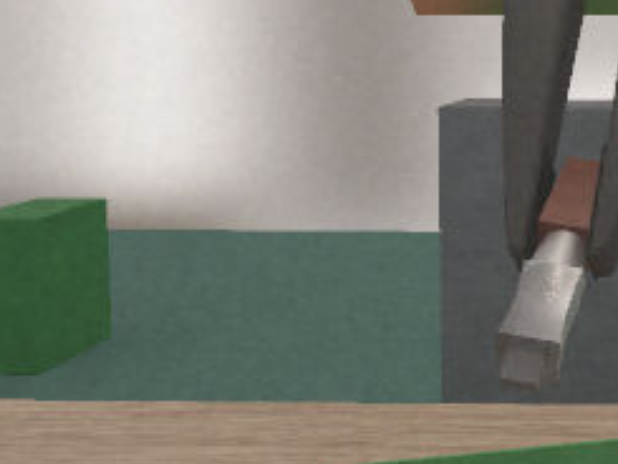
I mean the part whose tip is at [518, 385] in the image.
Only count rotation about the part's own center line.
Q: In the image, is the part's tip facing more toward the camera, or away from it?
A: Toward
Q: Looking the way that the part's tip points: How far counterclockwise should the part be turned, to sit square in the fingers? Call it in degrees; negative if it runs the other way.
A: -10
